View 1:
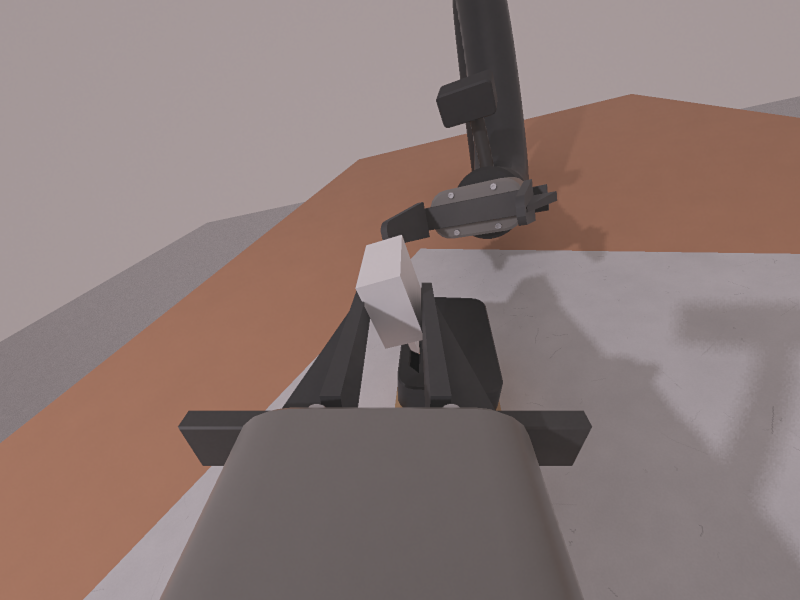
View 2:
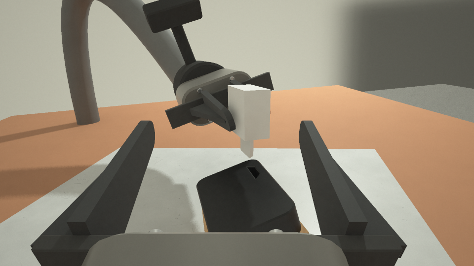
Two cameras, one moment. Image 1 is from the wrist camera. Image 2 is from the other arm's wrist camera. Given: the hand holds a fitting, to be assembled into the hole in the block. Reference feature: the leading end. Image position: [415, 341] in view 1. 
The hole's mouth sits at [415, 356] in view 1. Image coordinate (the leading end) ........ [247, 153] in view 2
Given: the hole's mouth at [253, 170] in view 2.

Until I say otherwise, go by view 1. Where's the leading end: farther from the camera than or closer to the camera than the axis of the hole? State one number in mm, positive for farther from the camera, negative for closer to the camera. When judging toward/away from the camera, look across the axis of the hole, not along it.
-3.2
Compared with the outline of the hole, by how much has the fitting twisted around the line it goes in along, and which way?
Anticlockwise, 3.6°.
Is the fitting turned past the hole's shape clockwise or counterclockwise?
counterclockwise
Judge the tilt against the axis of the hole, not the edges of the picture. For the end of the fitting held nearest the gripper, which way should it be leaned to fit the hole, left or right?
right
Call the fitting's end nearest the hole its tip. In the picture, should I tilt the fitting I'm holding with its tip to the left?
Yes
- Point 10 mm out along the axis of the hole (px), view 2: [250, 159]
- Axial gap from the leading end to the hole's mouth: 14.2 mm
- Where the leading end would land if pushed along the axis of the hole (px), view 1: [414, 360]
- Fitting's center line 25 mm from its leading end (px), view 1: [400, 304]
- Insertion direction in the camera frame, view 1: [0.00, 0.83, 0.55]
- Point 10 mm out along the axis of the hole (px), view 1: [415, 343]
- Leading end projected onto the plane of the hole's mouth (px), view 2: [252, 169]
